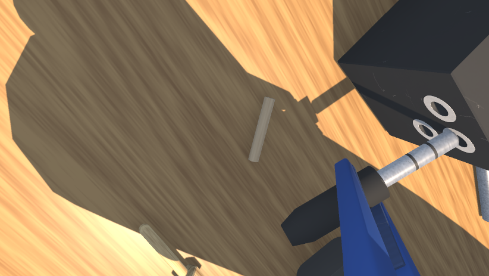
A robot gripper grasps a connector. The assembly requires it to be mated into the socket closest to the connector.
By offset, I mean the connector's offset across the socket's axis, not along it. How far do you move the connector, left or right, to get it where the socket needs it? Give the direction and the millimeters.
2 mm right
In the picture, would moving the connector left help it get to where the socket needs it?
No
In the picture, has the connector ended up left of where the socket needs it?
Yes
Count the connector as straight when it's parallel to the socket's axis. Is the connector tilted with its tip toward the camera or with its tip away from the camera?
It's tilted 5° with its tip away from the camera.
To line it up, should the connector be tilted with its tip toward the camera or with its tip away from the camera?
Tilt it 5° with its tip toward the camera.
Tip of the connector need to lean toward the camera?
Yes
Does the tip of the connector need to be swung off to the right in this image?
No.
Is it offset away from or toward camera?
Toward
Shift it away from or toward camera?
Away
